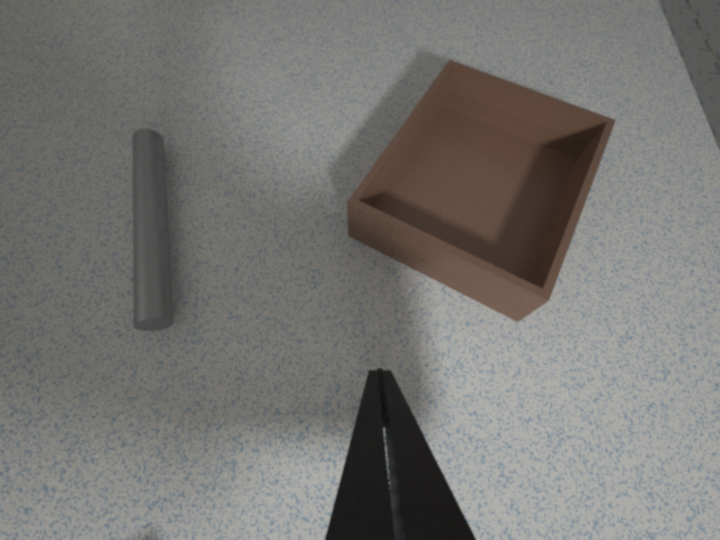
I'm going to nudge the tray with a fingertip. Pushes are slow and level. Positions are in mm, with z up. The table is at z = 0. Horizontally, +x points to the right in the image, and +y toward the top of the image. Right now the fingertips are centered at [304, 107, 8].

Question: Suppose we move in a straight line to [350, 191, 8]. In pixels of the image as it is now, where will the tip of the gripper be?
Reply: [458, 223]

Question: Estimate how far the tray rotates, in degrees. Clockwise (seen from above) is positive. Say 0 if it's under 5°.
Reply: 0

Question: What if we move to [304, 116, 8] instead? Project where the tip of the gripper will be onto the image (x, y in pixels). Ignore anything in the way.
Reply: [378, 360]
